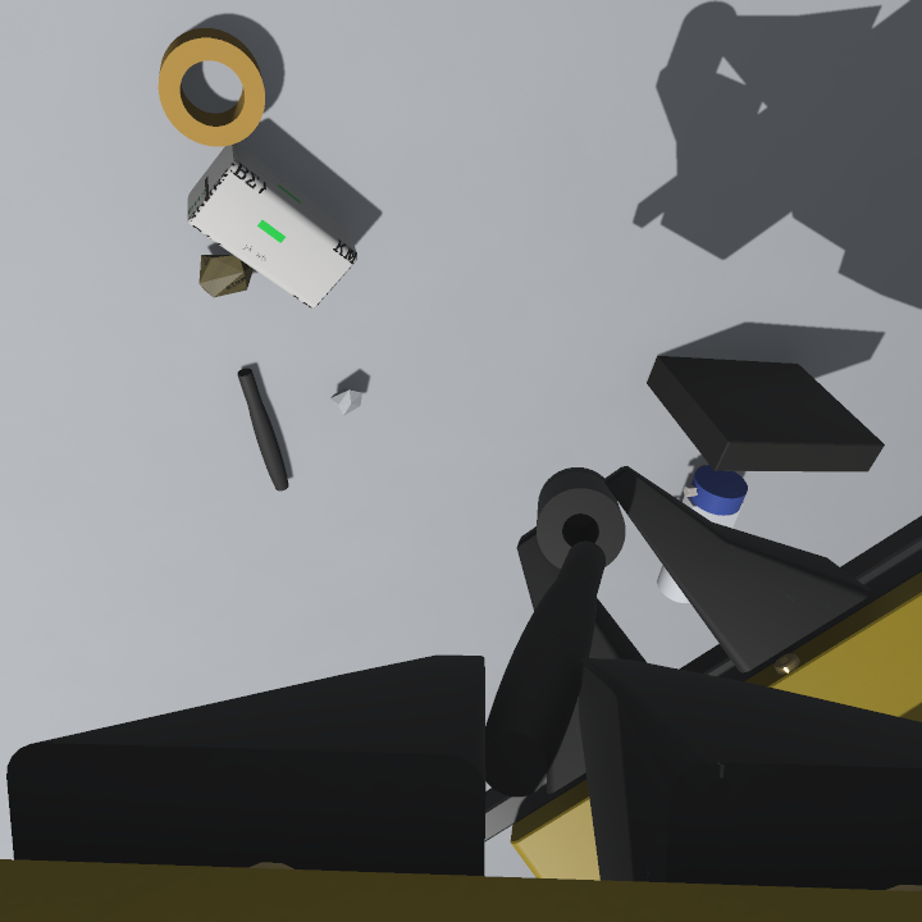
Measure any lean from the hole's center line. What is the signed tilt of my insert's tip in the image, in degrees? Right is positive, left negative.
8°
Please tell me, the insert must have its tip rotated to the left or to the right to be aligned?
To the left.
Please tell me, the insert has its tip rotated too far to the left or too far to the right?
Too far to the right.
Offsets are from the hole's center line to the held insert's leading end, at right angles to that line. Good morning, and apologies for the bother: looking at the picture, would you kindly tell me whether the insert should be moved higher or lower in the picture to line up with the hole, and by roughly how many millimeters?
Lower, by 2.3 mm
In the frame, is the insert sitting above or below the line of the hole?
Above
